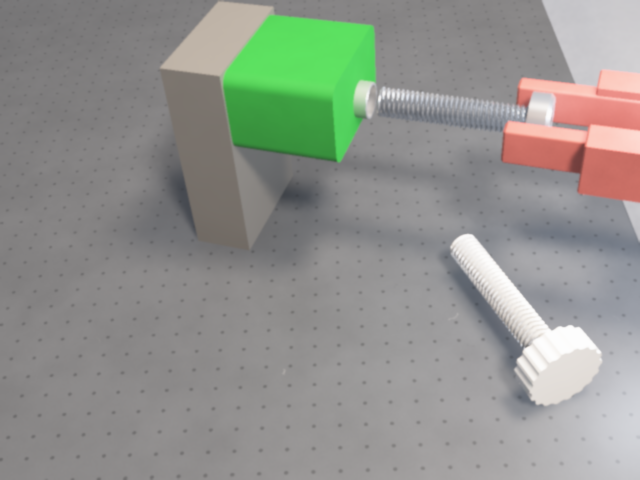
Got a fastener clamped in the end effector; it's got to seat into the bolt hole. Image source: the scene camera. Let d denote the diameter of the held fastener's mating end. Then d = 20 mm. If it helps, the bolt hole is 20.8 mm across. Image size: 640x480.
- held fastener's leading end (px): (380,101)
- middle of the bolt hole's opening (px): (371,100)
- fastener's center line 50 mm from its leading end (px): (455,111)
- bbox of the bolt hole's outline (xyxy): [367, 85, 376, 116]
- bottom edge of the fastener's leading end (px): (378,115)
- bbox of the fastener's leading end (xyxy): [376, 88, 384, 115]
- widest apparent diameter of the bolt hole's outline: 32 px
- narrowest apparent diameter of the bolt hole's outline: 8 px
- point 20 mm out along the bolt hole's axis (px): (401,104)
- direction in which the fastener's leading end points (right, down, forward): [-0.94, -0.17, 0.29]
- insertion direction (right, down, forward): [-0.94, -0.17, 0.29]
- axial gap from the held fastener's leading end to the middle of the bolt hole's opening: 6 mm
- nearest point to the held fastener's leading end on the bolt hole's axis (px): (380,101)
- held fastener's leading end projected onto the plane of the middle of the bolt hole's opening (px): (371,100)
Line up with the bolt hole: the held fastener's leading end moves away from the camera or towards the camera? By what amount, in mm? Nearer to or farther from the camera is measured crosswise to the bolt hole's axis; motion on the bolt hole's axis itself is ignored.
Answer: Unclear from this view: probably between 9 mm towards and 2 mm away. I'd look again from closer, or from another side.
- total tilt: 0.4 degrees
